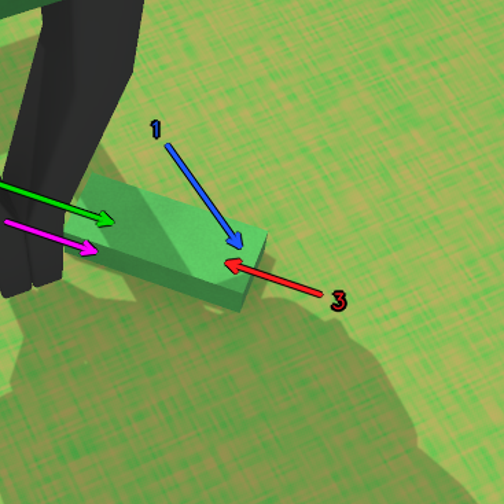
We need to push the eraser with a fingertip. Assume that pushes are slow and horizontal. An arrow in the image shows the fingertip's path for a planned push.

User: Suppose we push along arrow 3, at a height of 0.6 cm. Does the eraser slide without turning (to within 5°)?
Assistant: Yes

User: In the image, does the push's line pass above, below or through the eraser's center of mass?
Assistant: Through it

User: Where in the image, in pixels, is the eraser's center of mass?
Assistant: (165, 241)

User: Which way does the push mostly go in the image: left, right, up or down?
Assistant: left

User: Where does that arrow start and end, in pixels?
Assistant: From (320, 294) to (227, 262)
